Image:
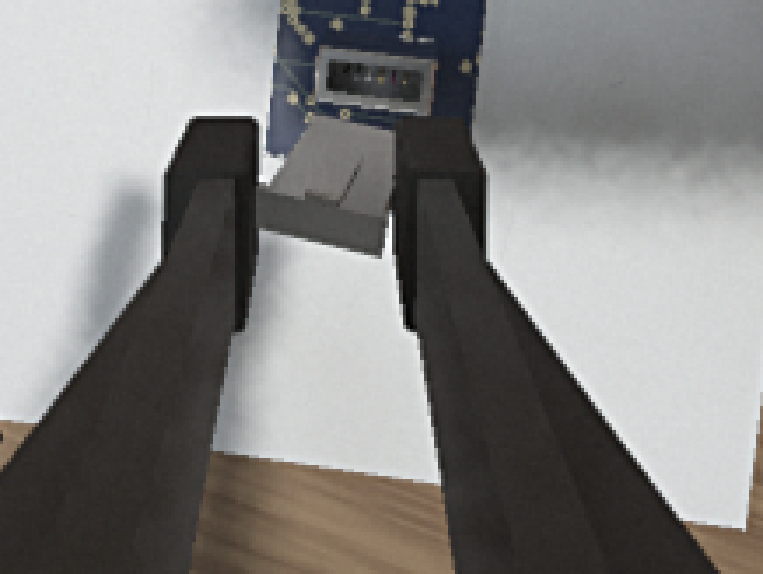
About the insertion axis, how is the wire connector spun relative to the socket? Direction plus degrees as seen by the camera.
CW 3.5°

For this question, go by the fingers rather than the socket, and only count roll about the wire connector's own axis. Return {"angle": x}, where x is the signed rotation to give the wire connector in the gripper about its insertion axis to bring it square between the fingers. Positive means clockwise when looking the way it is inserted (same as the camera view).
{"angle": -8.7}

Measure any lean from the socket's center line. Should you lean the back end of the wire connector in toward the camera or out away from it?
toward

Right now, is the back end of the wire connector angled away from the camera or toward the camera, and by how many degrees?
Away from the camera, 3.0 degrees

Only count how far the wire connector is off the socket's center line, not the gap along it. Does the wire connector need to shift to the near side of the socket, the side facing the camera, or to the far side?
near

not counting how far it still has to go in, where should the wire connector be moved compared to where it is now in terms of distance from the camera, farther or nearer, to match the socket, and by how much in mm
nearer, 4 mm

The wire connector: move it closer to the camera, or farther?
Closer

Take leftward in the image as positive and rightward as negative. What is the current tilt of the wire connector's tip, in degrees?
-5.7°

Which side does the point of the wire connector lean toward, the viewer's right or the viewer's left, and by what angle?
The viewer's right, 5.7°
